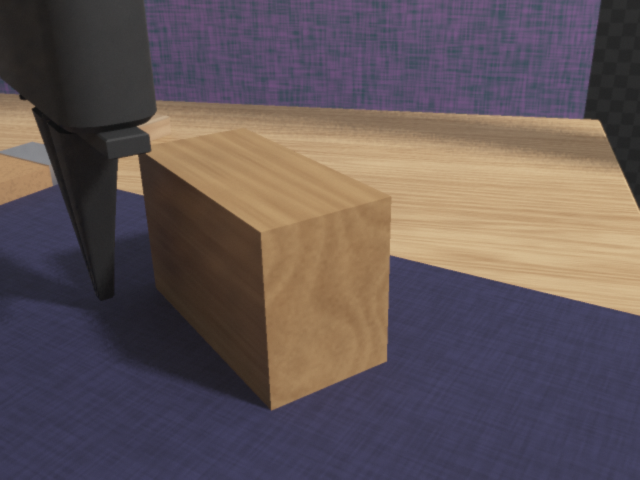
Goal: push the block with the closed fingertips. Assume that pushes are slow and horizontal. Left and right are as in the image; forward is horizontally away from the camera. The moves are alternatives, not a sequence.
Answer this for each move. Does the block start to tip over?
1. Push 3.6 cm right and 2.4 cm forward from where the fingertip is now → No.
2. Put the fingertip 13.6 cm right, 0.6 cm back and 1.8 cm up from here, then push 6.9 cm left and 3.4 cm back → No.
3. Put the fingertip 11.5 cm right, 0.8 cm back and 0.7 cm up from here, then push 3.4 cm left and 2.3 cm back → No.
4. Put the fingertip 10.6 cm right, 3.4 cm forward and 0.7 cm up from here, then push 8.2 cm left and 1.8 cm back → No.
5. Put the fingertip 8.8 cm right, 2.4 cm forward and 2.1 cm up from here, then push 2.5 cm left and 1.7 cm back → No.
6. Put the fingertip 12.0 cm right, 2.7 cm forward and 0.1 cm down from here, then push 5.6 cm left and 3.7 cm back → No.
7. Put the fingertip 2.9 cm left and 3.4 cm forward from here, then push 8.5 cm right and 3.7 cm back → No.
